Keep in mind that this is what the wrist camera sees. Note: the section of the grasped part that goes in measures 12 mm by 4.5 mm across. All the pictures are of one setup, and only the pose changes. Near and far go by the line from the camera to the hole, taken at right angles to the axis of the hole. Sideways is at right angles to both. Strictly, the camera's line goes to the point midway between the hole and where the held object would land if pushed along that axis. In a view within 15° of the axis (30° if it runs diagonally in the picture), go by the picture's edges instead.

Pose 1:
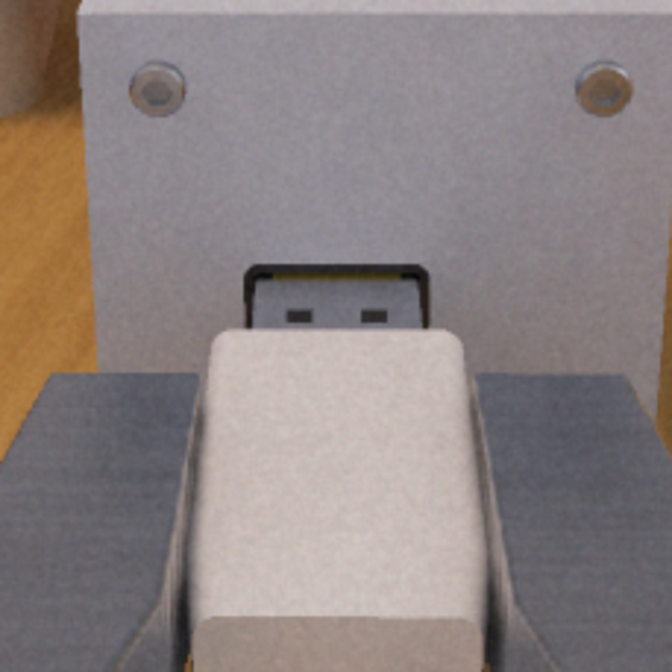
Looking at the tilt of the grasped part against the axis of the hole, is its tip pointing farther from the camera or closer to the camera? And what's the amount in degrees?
0°
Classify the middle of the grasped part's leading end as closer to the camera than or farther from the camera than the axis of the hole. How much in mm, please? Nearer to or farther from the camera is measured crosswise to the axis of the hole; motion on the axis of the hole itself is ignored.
0.0 mm
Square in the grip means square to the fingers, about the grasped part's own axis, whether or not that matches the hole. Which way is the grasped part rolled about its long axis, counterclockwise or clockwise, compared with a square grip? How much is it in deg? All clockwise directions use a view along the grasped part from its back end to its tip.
0°
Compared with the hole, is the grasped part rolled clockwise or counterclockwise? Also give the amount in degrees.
0°
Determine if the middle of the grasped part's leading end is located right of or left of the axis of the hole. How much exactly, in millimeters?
0.0 mm

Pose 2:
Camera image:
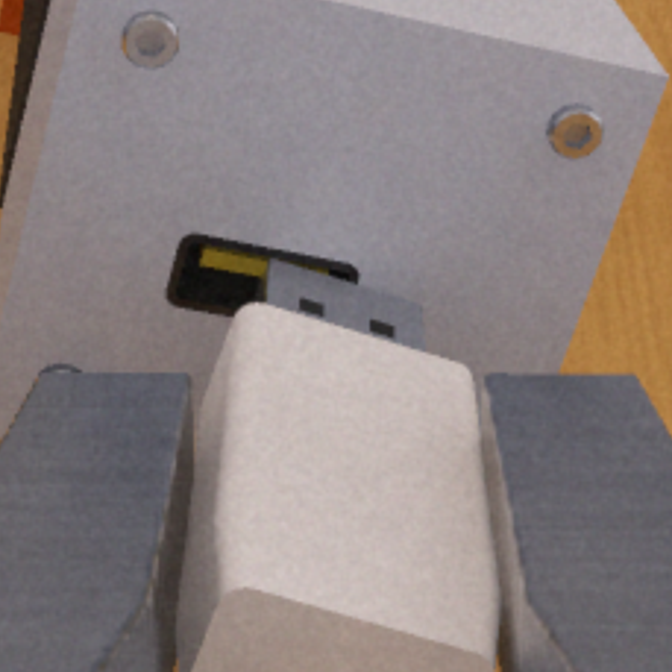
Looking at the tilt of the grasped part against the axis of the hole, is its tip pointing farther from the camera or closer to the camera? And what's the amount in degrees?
Farther, 2°
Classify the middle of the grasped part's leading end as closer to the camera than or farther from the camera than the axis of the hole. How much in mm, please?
Farther, 2.3 mm
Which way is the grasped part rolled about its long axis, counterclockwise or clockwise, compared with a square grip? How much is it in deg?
Clockwise, 19°
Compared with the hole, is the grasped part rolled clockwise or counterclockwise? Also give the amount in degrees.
Clockwise, 3°
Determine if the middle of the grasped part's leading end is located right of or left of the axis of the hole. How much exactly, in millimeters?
Right, 5.1 mm

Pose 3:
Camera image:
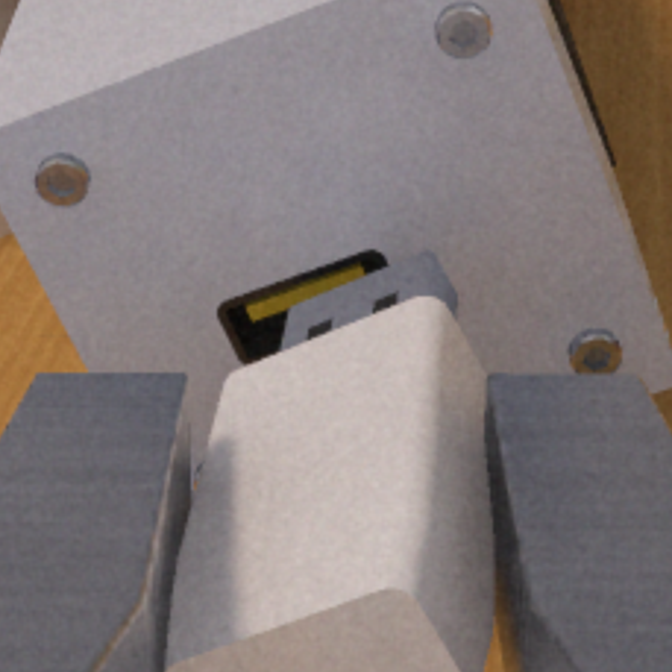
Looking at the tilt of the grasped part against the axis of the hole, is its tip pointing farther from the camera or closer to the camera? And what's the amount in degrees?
Farther, 1°
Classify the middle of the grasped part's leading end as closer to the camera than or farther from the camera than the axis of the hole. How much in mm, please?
Closer, 2.5 mm
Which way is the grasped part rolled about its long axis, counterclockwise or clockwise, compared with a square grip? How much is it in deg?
Counterclockwise, 28°
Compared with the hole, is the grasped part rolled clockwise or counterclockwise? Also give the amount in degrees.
Counterclockwise, 6°
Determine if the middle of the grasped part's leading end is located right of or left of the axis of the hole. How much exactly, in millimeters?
Right, 4.7 mm

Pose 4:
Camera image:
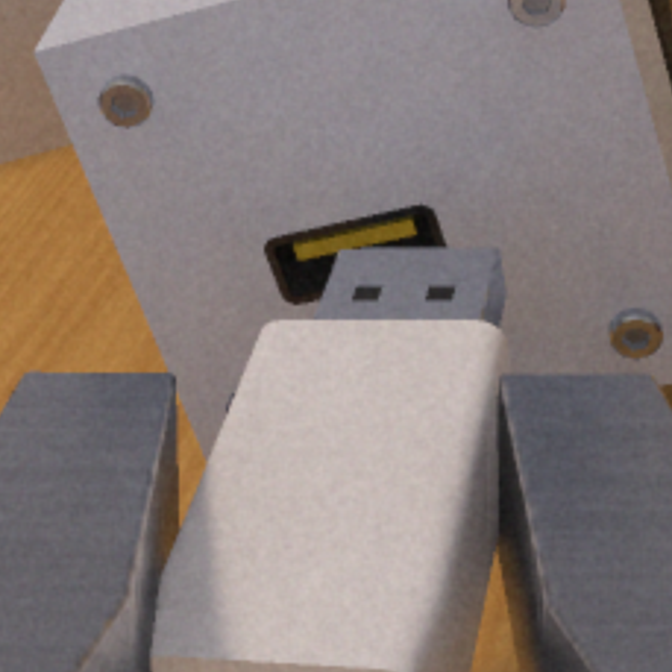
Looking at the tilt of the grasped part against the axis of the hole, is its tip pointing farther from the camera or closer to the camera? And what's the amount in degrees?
Closer, 6°
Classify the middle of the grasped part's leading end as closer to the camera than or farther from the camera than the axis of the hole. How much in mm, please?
Closer, 3.1 mm
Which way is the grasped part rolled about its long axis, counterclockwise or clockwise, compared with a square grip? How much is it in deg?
Counterclockwise, 10°
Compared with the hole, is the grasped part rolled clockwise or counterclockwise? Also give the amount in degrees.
Clockwise, 9°
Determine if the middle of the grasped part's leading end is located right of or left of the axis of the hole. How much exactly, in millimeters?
Right, 5.0 mm

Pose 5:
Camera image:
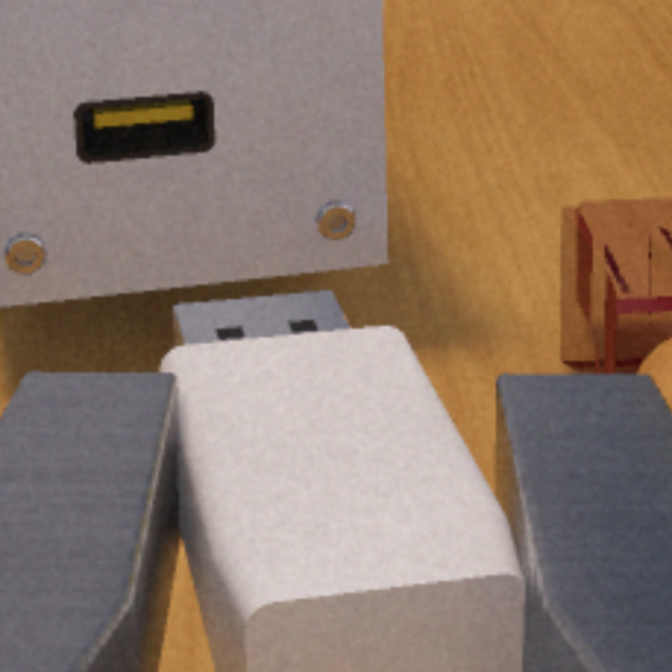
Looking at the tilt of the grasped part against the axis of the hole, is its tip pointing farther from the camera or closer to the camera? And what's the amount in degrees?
Closer, 3°
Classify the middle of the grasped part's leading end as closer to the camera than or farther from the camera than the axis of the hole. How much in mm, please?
Farther, 2.1 mm
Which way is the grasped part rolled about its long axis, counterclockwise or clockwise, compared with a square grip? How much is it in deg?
0°
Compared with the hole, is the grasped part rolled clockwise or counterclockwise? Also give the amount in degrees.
Clockwise, 1°
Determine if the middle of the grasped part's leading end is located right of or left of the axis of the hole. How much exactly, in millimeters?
Right, 1.1 mm

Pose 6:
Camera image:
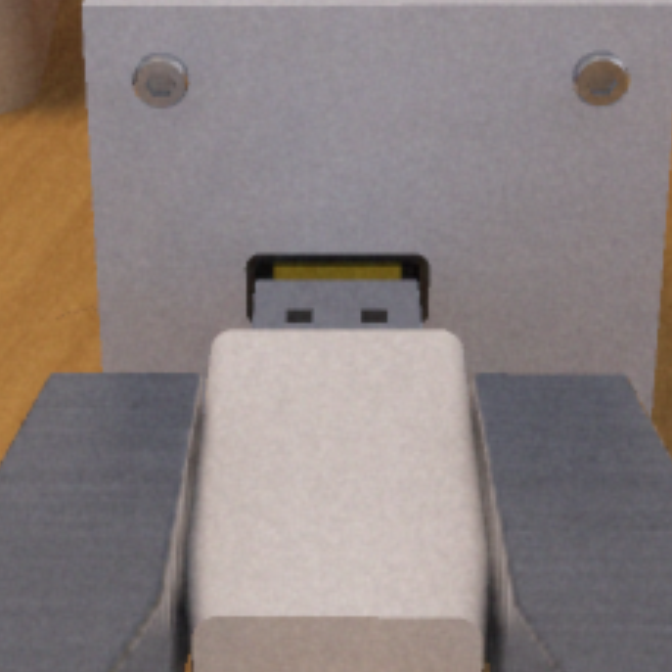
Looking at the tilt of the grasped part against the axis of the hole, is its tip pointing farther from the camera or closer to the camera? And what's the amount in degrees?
0°
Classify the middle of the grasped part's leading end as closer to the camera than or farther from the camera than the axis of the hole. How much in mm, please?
Closer, 0.1 mm
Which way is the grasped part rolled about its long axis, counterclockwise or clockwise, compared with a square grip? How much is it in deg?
0°
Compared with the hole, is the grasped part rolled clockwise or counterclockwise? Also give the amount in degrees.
0°
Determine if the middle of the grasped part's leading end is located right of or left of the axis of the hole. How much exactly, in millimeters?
Left, 0.1 mm

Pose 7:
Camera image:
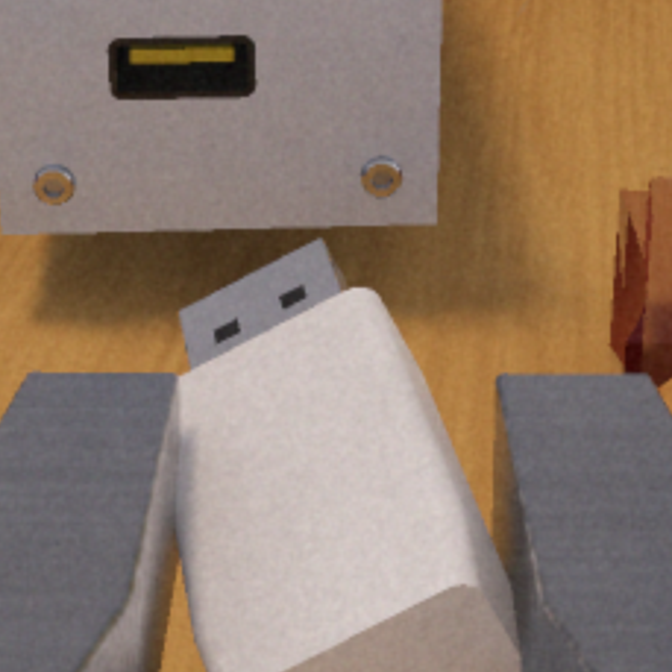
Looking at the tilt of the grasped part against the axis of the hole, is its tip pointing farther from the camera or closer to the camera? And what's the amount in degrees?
Closer, 2°
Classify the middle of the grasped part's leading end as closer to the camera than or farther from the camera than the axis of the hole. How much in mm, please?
Farther, 1.4 mm
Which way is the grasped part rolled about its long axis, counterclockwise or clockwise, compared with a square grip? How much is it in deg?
Counterclockwise, 26°
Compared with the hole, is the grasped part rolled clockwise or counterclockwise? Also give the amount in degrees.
Counterclockwise, 26°
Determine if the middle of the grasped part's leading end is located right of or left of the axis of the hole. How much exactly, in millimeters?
Right, 6.7 mm

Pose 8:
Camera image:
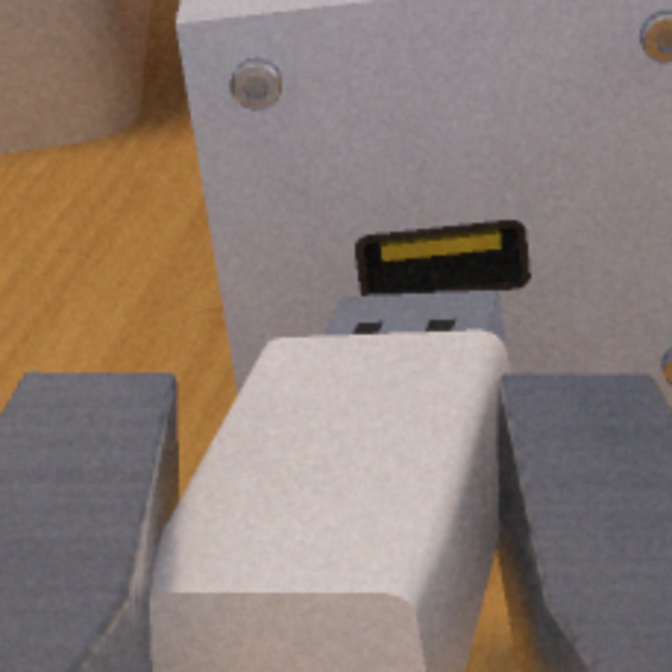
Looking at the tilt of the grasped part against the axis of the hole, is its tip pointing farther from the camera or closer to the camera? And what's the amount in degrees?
Farther, 4°
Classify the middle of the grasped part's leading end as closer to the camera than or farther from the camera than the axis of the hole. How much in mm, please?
Closer, 1.7 mm
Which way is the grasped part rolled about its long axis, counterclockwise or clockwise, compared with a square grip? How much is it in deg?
Counterclockwise, 9°
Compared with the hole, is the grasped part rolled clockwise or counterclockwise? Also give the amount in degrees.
Counterclockwise, 2°
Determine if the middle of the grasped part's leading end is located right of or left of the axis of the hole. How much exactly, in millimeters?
Left, 2.0 mm
